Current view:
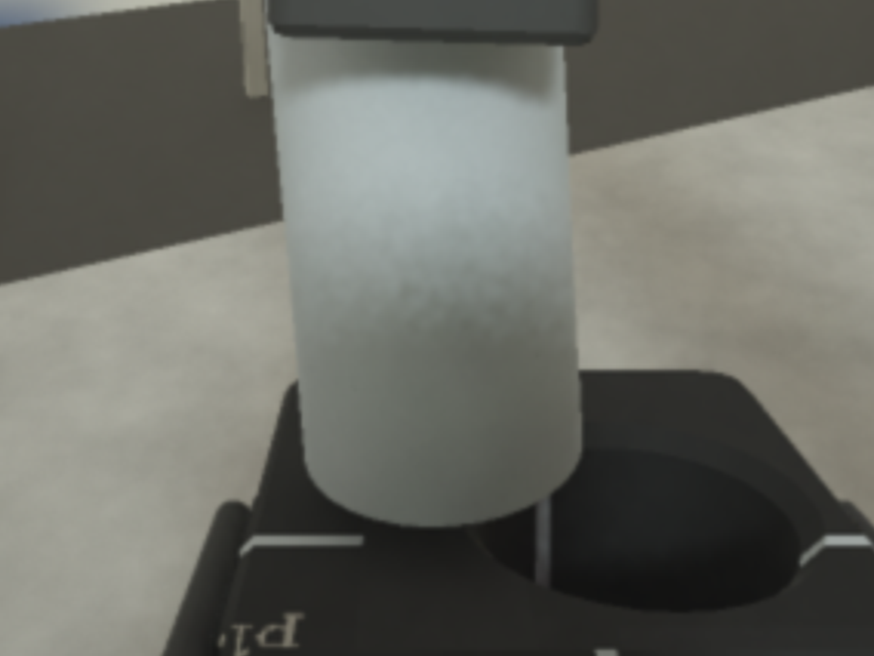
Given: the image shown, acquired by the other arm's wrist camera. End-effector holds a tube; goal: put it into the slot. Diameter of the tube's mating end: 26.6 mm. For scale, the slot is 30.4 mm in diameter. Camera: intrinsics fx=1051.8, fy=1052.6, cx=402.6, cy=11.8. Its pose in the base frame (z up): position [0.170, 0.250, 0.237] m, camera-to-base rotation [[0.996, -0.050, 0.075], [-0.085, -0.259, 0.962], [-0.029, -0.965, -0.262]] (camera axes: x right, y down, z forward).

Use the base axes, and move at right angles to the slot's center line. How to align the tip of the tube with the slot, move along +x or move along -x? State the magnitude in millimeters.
+x, 18.0 mm
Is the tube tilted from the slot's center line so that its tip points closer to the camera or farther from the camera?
Farther
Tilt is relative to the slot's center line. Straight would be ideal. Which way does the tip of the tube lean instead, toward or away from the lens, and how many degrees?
Away from the lens, 5.8°
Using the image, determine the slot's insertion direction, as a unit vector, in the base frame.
[-0.05, -0.21, -0.98]
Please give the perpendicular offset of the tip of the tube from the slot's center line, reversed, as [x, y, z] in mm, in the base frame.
[18.0, -2.4, -0.3]
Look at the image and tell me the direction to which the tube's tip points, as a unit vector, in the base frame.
[0.03, -0.12, -0.99]
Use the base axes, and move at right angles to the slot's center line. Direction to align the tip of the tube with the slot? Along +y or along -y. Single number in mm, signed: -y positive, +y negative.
2.4
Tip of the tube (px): (443, 449)
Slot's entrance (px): (633, 501)
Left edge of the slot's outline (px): (474, 490)
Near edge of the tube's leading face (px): (431, 527)
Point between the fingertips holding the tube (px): (430, 24)
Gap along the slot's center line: 4.7 mm
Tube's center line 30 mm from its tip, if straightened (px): (444, 140)
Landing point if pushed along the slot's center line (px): (443, 496)
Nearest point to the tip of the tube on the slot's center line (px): (633, 453)
